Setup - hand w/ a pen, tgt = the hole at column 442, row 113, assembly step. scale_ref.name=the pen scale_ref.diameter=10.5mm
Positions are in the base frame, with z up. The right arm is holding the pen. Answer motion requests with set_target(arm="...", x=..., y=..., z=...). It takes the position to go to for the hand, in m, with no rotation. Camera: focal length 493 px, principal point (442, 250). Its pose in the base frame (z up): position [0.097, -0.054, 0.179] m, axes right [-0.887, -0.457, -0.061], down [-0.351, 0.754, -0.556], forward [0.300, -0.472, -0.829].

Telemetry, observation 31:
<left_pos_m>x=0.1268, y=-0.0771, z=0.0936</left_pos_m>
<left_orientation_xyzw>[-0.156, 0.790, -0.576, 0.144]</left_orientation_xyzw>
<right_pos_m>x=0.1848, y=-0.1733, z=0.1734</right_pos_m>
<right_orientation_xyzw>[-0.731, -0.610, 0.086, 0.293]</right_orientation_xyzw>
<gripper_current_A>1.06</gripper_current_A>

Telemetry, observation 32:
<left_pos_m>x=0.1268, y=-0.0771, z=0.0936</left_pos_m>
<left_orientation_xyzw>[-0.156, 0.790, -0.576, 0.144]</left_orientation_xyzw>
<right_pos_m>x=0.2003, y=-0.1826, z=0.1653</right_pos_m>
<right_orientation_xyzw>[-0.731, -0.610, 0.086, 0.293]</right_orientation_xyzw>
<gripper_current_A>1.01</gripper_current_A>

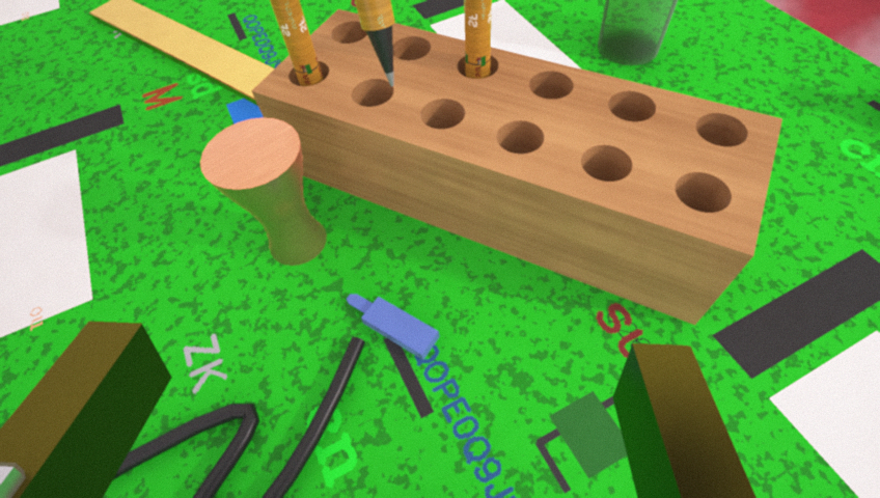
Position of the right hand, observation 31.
x=0.1848, y=-0.1733, z=0.1734
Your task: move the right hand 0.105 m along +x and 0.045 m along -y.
set_target(arm="right", x=0.3053, y=-0.2276, z=0.1653)
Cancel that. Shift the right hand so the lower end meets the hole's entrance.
set_target(arm="right", x=0.1925, y=-0.2015, z=0.1410)
